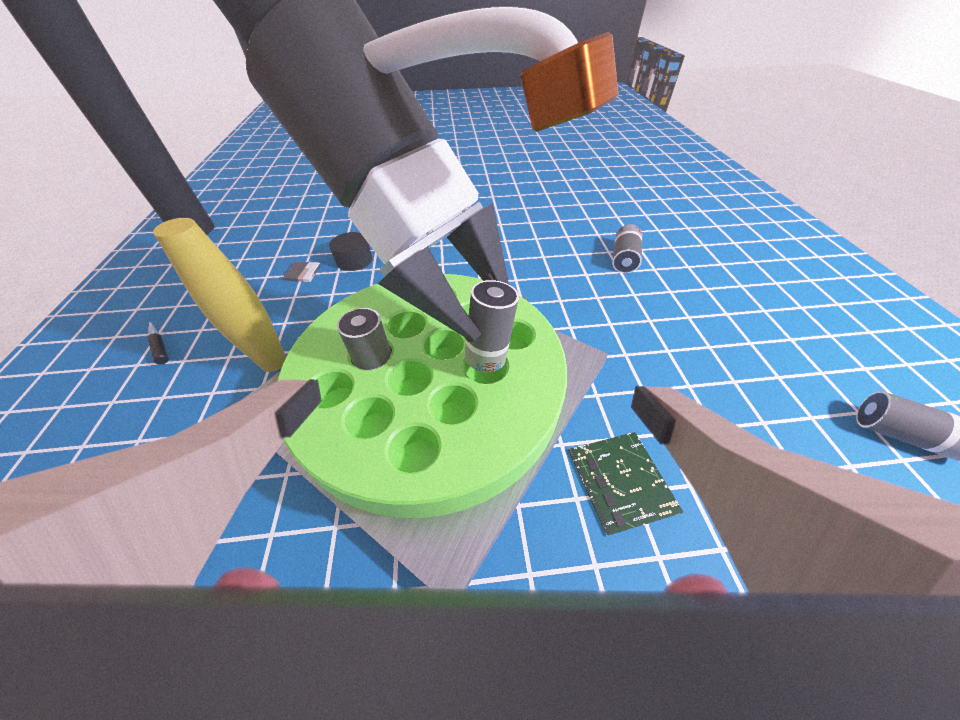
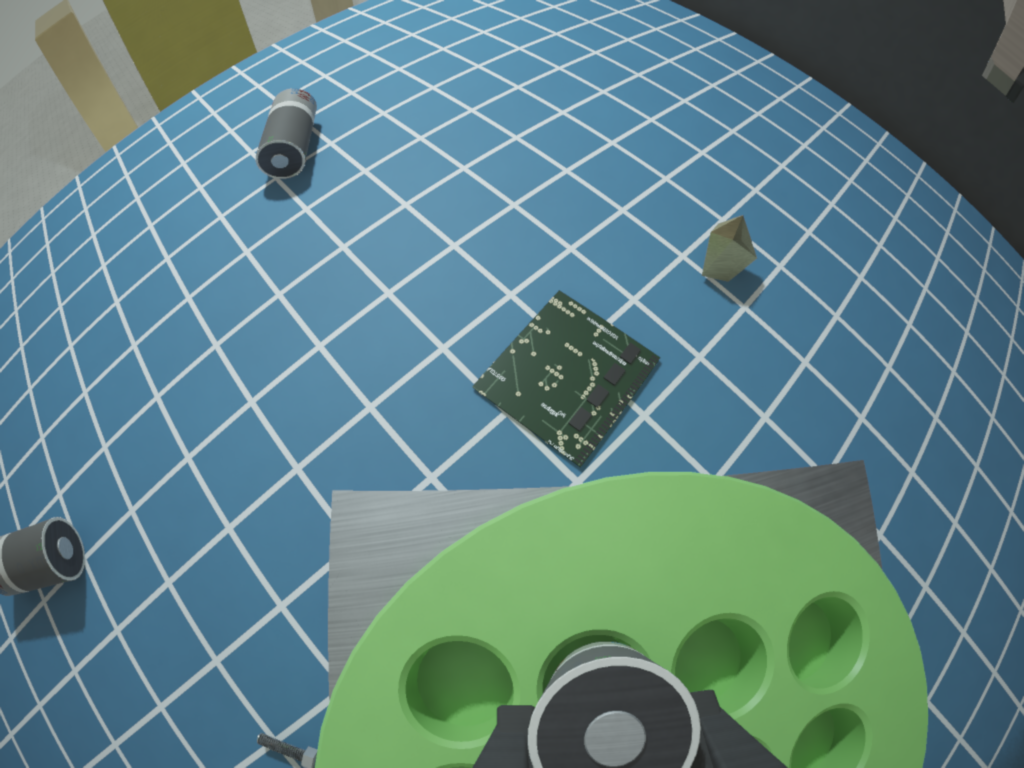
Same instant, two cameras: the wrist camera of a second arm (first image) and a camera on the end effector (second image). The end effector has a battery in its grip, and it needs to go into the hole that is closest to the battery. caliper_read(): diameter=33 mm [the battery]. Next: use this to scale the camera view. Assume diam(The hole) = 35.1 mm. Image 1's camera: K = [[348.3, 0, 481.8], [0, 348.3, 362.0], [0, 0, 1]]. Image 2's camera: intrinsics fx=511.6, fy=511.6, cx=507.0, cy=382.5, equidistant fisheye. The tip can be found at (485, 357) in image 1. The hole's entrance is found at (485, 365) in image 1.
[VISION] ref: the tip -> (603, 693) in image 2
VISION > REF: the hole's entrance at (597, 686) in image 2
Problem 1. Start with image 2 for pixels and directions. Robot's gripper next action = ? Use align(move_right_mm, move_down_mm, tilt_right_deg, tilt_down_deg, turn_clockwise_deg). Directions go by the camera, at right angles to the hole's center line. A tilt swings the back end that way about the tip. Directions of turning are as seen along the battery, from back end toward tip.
align(-0.3, -0.4, 8, 2, 0)
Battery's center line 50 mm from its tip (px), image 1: (493, 306)
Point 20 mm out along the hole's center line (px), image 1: (485, 349)
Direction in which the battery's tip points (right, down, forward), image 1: [-0.11, 0.70, 0.70]
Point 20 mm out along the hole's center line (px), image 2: (609, 697)
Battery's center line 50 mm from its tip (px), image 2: (612, 726)
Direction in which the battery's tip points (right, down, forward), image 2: [0.15, 0.44, 0.89]
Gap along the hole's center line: 10 mm
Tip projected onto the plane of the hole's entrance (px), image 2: (598, 688)
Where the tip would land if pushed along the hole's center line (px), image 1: (485, 365)

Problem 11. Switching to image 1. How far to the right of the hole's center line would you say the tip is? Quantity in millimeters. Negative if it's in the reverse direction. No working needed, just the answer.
-1

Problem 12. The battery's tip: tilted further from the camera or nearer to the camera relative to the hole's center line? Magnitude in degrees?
Nearer, 5 degrees
